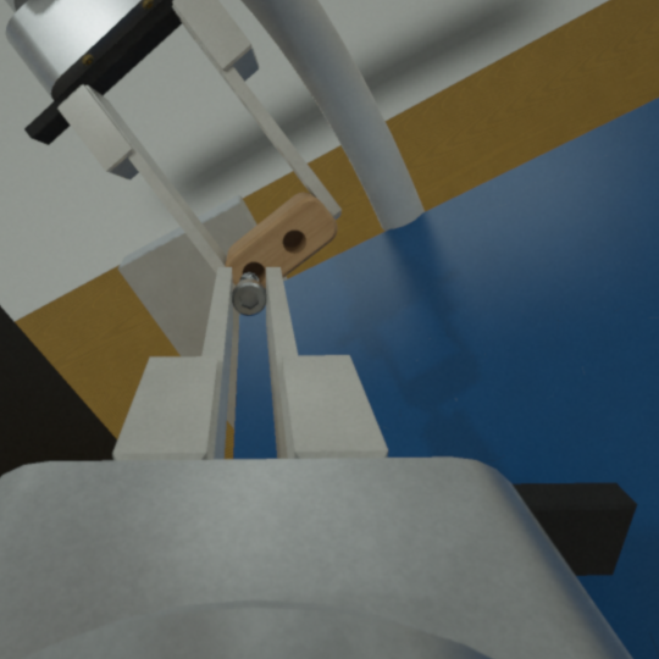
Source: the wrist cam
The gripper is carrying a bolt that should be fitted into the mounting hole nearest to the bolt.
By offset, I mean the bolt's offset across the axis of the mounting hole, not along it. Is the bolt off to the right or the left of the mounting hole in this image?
The left
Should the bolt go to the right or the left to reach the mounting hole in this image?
The right
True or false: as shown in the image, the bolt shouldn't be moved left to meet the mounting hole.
True
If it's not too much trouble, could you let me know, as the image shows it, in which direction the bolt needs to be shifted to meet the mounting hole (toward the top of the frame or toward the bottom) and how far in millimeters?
Toward the top of the frame, 2.8 mm
